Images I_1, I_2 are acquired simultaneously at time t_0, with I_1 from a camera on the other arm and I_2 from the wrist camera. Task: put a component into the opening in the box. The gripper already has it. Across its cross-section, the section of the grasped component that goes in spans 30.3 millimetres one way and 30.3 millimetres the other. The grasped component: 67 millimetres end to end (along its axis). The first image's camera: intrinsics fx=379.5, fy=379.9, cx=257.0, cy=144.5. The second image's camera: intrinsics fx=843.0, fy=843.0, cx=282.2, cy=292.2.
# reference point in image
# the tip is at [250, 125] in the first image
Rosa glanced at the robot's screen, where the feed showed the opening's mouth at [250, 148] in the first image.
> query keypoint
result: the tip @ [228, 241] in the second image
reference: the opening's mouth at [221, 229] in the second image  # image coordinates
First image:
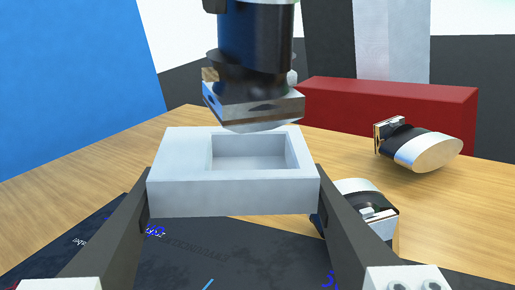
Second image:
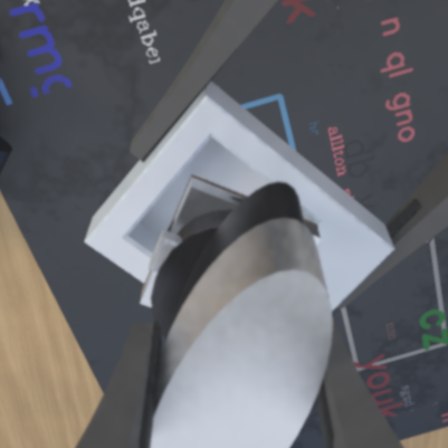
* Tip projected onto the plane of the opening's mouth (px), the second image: [228, 222]
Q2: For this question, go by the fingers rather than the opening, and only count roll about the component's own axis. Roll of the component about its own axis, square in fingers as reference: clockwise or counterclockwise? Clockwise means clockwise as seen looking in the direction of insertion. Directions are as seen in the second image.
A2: Clockwise
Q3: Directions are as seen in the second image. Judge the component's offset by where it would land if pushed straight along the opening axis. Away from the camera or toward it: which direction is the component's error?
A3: Toward the camera.
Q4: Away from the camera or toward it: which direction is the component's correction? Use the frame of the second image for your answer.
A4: Away from the camera.
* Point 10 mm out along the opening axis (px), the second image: [221, 246]
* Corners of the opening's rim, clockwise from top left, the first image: [211, 132], [285, 131], [297, 167], [207, 169]
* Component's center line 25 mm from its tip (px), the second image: [229, 292]
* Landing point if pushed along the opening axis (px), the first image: [250, 151]
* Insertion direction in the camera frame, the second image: [-0.06, -0.48, 0.88]
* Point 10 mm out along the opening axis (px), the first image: [250, 125]
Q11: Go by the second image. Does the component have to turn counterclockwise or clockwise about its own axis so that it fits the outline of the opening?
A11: Clockwise
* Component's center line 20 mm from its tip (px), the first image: [250, 75]
